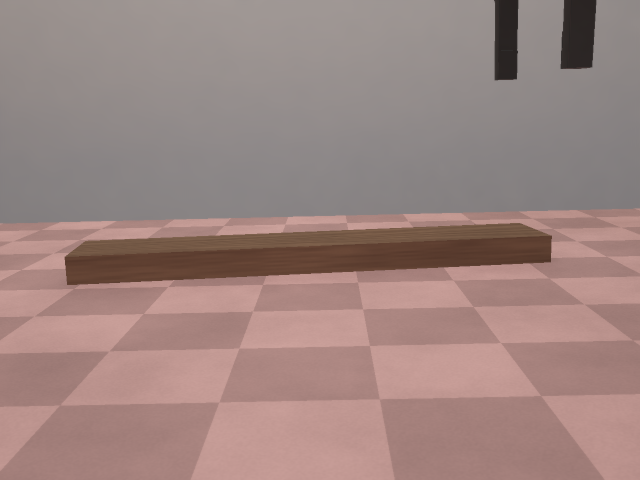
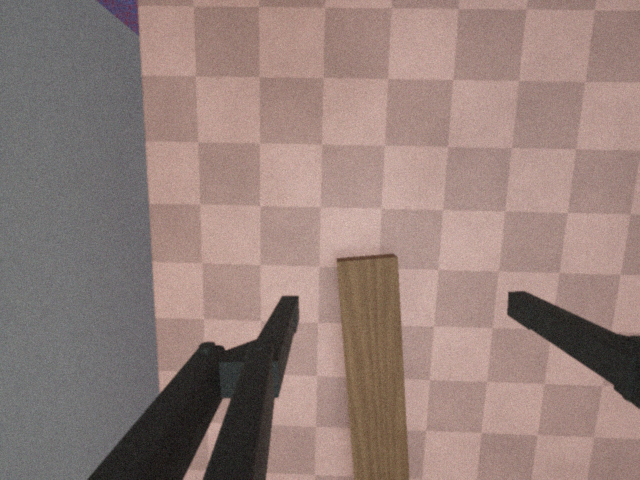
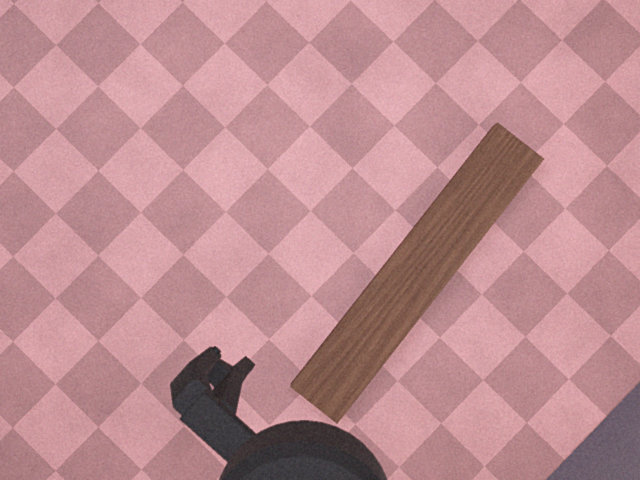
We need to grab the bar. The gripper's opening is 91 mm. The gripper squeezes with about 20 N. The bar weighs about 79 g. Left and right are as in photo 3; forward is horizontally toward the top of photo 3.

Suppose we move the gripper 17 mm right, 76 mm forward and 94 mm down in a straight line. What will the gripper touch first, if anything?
The bar
